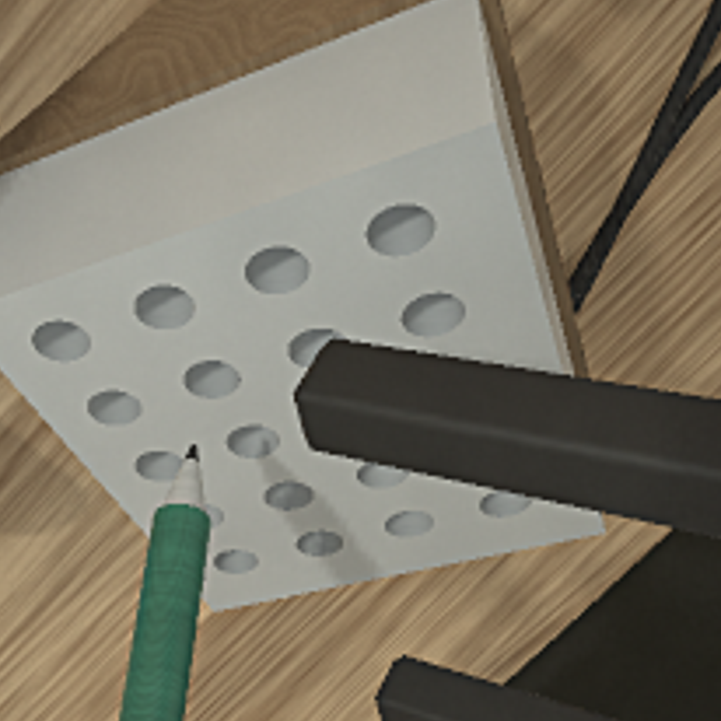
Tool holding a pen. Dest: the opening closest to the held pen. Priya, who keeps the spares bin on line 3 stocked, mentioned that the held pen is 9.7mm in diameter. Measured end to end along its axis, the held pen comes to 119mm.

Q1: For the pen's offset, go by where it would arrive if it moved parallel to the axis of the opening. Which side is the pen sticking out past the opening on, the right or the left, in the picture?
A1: left
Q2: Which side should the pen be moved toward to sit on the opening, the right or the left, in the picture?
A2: right
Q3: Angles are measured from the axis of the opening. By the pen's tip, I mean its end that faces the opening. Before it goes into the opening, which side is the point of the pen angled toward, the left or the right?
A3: It's angled toward the right.
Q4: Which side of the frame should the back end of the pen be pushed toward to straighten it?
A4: Right
